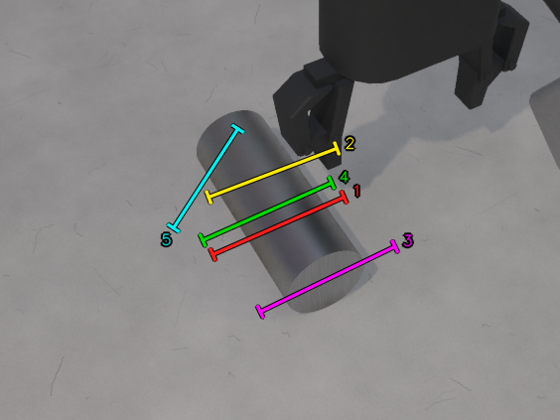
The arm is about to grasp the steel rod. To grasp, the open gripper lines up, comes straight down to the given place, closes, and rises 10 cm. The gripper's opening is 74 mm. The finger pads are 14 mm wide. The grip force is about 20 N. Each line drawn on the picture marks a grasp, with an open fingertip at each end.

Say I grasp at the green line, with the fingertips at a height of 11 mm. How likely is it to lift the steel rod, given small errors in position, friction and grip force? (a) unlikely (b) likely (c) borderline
b
